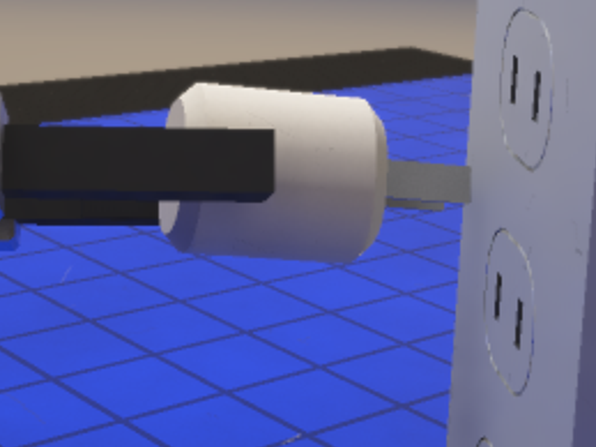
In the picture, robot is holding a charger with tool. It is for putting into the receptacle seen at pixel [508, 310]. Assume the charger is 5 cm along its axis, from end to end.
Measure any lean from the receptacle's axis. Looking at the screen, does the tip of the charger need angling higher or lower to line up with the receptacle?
Higher
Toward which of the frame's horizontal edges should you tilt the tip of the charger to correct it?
Toward the top edge
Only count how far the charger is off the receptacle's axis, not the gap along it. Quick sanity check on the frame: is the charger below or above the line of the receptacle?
Above
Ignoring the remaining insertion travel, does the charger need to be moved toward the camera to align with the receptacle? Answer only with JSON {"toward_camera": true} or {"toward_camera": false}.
{"toward_camera": true}
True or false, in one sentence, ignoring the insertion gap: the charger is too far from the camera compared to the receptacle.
True, it is too far from the camera.
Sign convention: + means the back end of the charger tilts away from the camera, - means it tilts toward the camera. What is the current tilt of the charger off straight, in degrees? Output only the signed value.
-7.5
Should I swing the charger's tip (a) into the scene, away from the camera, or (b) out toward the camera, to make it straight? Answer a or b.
b
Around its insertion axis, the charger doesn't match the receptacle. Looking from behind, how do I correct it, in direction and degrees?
Clockwise by 21.6°
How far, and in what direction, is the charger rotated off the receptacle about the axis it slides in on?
21.6 degrees counterclockwise
